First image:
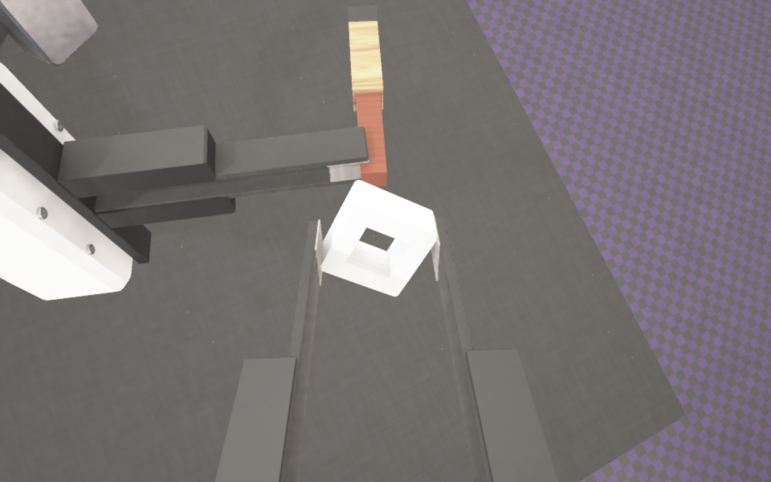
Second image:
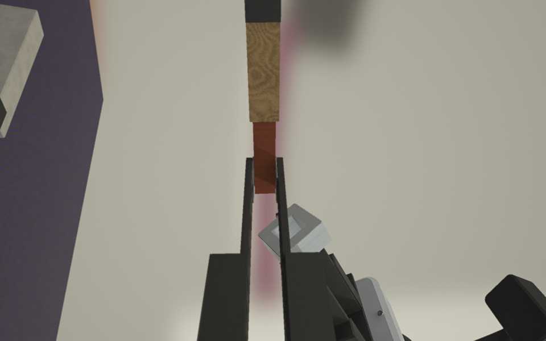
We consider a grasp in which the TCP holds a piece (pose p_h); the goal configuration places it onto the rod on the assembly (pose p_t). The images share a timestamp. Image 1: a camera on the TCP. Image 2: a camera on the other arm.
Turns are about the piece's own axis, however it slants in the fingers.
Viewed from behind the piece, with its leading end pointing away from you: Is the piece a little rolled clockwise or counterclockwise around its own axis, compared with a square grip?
Clockwise

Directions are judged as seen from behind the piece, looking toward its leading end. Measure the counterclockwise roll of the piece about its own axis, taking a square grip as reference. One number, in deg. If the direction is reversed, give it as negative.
-28

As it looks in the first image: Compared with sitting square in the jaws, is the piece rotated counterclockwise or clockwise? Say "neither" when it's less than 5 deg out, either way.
Clockwise
